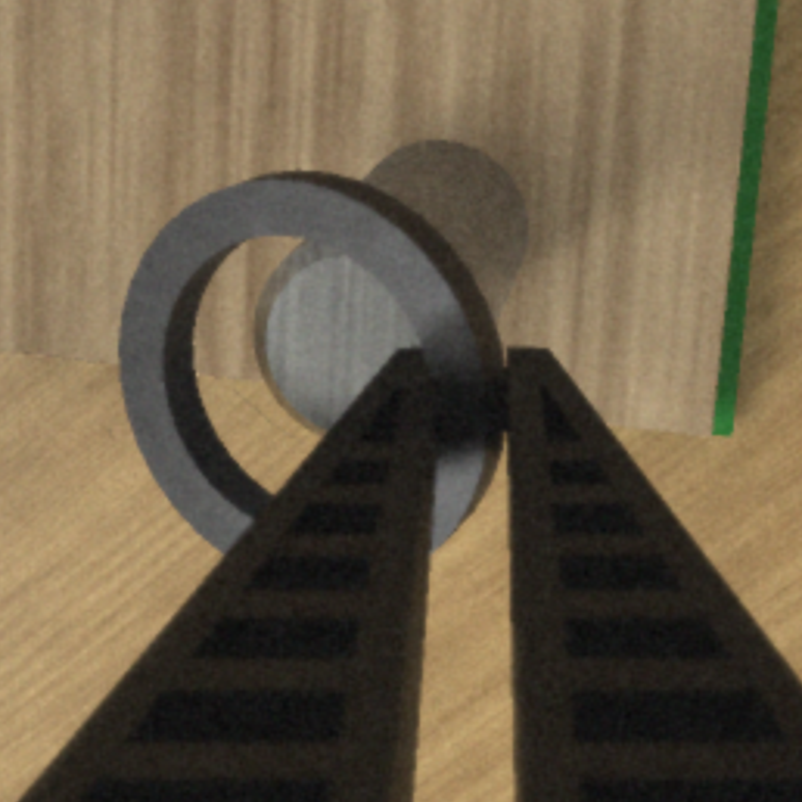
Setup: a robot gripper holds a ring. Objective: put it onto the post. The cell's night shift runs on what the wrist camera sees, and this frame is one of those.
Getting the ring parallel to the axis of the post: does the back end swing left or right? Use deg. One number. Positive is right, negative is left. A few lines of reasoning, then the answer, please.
Leading end at (320,371)
10 mm back along its center line: (267,403)
If it were straight, that would be at (293,410)
The difference has a component of 26.6 px left
At about 10.31 px/mm, that's 26.6 / 10.31 = 2.6 mm
Its back end leans asin(2.6 / 10) = 15° that way, so its leading end points right
Answer: 15

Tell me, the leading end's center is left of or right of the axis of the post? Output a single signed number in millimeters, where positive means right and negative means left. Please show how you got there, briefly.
Leading end at (320,371), post at (359,348)
Gap along the axis ≈ 7.3 mm
Pushed straight on, it lands at (338,346)
Its miss has a component of 21.7 px left
Scale that way ≈ 9.29 px/mm
Offset = 21.7 / 9.29 = 2.3 mm
Answer: -2.3

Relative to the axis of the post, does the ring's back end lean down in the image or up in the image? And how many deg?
Up, 2 degrees

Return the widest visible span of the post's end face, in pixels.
193 px

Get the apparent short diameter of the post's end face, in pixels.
179 px

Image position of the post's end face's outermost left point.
(265,343)

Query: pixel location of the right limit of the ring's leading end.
(509,401)

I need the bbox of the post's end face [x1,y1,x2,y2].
[266, 254, 454, 439]

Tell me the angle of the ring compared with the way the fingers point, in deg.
23 degrees

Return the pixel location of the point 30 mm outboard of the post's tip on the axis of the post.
(278,469)

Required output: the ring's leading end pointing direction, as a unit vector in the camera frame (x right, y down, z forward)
[0.39, -0.14, 0.91]
